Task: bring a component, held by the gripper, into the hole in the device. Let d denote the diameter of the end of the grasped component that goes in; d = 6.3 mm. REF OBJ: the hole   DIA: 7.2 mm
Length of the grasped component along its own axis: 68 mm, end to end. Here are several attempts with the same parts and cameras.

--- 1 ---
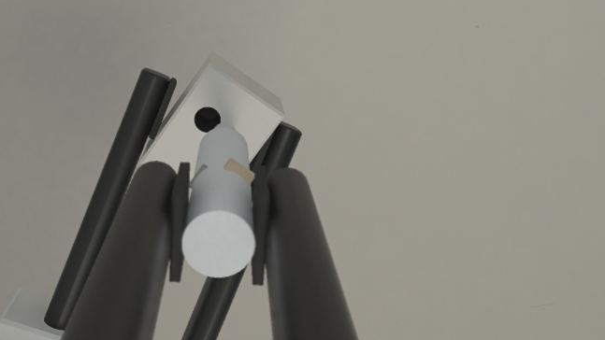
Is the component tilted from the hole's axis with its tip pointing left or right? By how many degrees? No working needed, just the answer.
0°

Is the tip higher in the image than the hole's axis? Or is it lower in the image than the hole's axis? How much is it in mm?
lower, 3 mm
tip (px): (224, 134)
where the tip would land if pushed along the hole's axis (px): (224, 131)
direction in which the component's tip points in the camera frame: [-0.04, -0.26, 0.97]

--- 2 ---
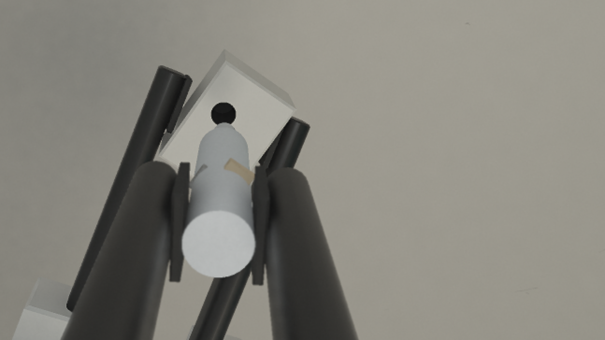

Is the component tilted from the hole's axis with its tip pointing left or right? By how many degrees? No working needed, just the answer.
right, 2°

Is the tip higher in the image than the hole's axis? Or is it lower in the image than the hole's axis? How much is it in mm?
lower, 2 mm
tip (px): (224, 134)
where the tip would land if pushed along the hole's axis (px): (223, 121)
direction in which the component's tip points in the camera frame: [-0.04, -0.26, 0.97]

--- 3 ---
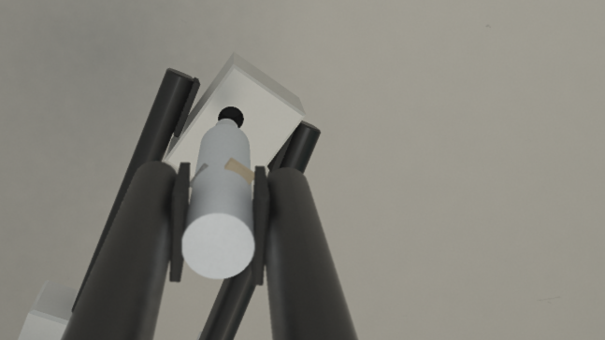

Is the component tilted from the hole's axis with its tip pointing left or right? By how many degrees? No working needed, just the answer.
0°

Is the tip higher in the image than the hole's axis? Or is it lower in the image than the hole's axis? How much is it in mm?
lower, 1 mm
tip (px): (226, 129)
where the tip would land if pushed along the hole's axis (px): (226, 121)
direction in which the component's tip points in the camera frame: [-0.03, -0.28, 0.96]

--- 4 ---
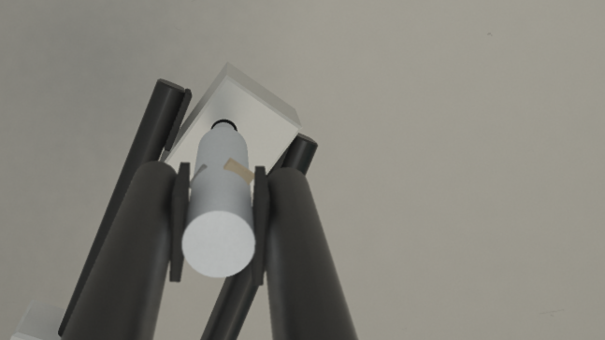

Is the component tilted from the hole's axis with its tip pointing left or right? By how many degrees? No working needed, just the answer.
0°

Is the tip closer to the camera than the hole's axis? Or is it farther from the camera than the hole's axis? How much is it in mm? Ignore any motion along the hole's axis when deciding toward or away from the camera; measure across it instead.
0 mm
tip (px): (223, 133)
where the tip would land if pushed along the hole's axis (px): (223, 133)
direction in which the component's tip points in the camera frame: [-0.05, -0.26, 0.97]

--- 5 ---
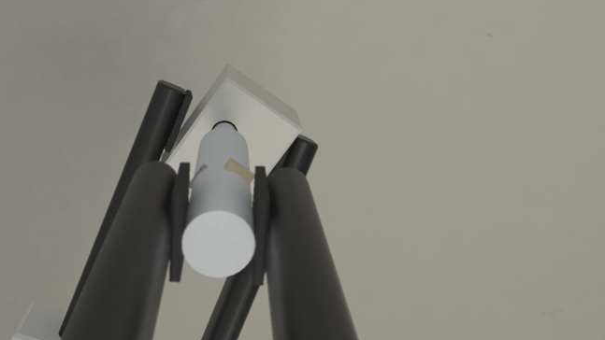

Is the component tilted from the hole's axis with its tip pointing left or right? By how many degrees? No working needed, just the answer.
0°

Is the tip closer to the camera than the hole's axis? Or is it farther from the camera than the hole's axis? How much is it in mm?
0 mm
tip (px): (224, 134)
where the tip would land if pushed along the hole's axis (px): (224, 133)
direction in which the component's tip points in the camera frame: [-0.04, -0.26, 0.97]

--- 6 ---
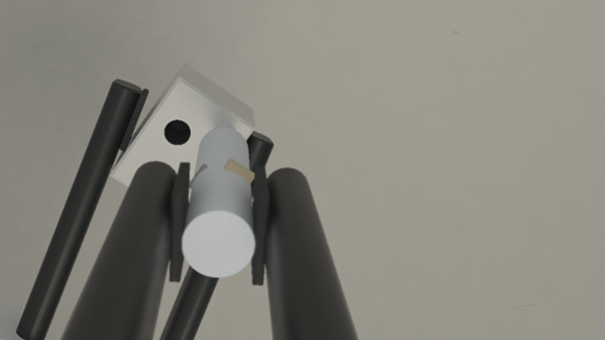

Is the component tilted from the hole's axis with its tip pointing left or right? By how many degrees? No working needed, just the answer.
right, 1°

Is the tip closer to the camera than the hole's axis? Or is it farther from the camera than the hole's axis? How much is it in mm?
closer, 2 mm
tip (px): (224, 134)
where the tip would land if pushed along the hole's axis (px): (224, 131)
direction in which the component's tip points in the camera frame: [-0.04, -0.26, 0.97]

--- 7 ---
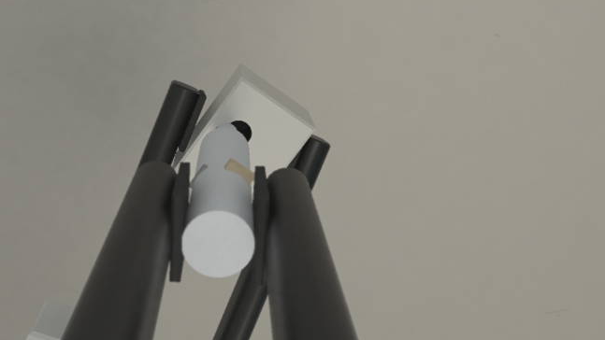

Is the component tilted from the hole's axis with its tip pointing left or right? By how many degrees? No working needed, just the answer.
0°

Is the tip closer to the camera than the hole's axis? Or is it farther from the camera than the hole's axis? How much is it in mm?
0 mm
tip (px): (225, 134)
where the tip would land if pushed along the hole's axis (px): (225, 132)
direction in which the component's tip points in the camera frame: [-0.04, -0.26, 0.97]

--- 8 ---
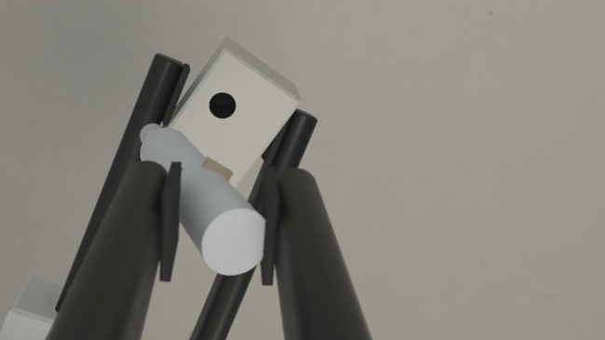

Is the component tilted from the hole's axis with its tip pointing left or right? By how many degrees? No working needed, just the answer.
left, 18°

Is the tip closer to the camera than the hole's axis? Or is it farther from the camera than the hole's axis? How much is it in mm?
farther, 12 mm
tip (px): (151, 134)
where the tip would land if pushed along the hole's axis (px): (153, 131)
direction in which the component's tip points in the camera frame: [-0.36, -0.25, 0.90]
